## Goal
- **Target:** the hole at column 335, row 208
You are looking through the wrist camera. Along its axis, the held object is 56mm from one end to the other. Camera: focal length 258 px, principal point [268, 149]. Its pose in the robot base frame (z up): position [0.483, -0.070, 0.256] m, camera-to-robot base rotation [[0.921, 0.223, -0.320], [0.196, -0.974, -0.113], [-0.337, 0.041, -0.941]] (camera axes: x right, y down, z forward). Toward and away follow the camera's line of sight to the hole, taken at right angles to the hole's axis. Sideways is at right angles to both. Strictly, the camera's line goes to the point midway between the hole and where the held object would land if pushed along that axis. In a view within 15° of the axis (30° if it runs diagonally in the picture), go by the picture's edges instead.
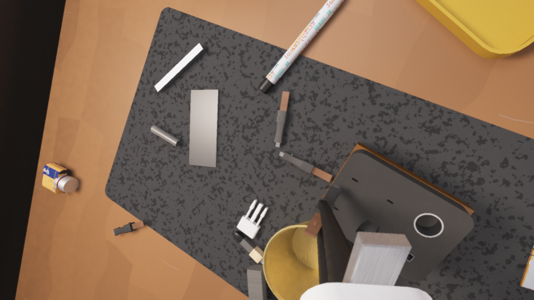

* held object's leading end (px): [337, 186]
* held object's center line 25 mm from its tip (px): [326, 205]
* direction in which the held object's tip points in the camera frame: [0.50, -0.39, 0.78]
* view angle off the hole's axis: 25°
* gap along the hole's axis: 2.9 mm

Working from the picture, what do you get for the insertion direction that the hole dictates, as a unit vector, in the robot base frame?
[0.05, 0.15, -0.99]

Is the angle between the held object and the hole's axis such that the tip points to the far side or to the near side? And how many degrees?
near side, 15°

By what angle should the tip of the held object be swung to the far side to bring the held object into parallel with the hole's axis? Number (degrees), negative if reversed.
+15

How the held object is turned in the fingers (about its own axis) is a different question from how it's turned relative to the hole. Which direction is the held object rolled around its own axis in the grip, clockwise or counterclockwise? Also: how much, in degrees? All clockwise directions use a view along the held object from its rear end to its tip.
Unclear from this view: probably between 26° clockwise and 20° counterclockwise. I'd look again from closer, or from another side.

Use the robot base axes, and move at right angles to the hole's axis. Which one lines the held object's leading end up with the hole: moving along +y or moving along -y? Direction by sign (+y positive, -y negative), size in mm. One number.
-18.5

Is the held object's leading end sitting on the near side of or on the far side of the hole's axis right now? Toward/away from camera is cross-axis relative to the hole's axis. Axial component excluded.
near side

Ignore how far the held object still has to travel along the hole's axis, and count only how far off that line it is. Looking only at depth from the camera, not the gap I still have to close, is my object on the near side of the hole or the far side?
It's on the near side.

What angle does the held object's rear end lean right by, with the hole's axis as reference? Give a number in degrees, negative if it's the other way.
-1

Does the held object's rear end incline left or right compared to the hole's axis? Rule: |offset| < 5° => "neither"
neither

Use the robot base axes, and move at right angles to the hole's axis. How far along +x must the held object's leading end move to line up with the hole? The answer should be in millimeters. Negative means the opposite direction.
+2.3

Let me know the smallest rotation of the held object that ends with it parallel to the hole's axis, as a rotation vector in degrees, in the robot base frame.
[-14, 4, 0]

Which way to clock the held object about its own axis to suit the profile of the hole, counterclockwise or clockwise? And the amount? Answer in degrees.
Can't tell exactly from this view: somewhere between 52° clockwise and 7° clockwise. I'd look again from closer, or from another side.
